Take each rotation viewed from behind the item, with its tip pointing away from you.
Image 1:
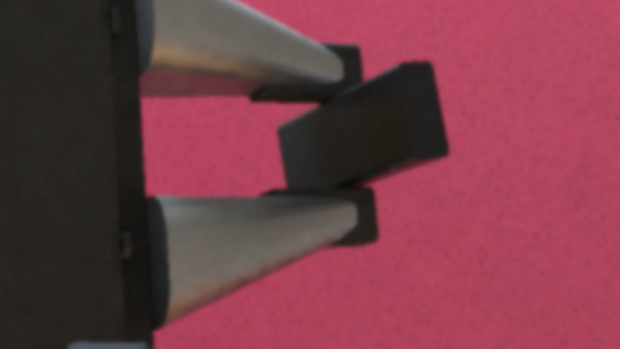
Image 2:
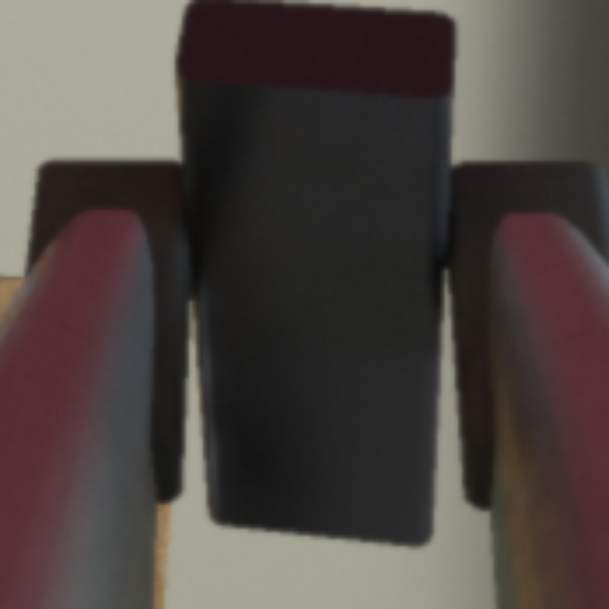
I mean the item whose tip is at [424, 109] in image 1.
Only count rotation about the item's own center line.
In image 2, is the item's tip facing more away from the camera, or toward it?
Away

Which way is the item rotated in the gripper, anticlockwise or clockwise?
Clockwise
